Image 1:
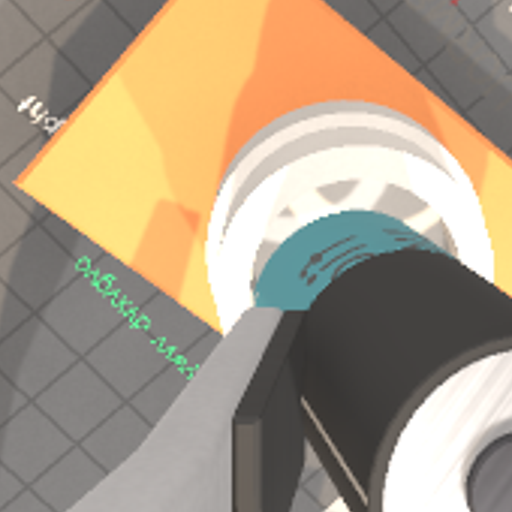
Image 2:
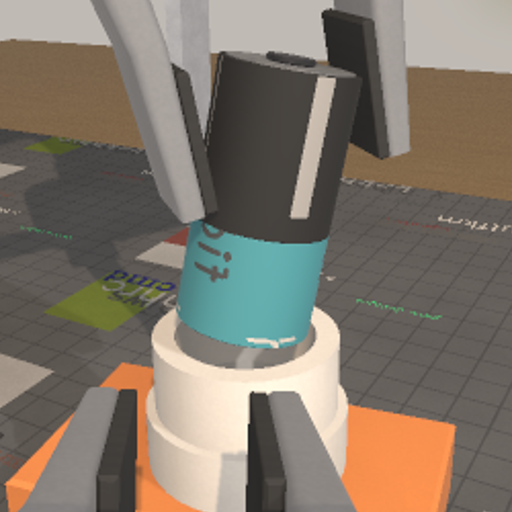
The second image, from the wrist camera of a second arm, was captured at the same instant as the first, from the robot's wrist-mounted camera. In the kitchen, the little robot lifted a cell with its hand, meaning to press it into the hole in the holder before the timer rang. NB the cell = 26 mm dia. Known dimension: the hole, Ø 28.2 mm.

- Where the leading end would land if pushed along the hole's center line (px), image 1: (347, 297)
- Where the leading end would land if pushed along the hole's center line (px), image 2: (242, 338)

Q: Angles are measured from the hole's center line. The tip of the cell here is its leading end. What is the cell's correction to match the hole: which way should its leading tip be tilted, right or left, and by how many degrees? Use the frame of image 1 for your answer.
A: Right, 12 degrees

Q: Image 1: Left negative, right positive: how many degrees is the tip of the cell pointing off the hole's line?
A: -12°
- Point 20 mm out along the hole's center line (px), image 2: (243, 239)
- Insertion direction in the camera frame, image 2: [0.03, 0.93, 0.35]
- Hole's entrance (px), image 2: (245, 332)
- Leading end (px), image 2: (241, 320)
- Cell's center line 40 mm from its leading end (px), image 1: (467, 432)

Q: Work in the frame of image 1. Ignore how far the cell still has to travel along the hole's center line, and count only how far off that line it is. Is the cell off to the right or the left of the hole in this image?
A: The left
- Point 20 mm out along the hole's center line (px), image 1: (372, 335)
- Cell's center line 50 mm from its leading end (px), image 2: (290, 63)
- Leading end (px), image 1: (349, 306)

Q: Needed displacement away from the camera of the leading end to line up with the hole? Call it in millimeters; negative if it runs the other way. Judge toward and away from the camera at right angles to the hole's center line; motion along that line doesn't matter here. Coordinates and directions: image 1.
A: -2
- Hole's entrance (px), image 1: (357, 282)
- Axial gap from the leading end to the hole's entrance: 4 mm

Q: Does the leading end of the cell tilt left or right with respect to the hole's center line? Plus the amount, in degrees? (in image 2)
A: Left, 11 deg

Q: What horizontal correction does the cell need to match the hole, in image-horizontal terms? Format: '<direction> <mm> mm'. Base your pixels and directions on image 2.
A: right 1 mm
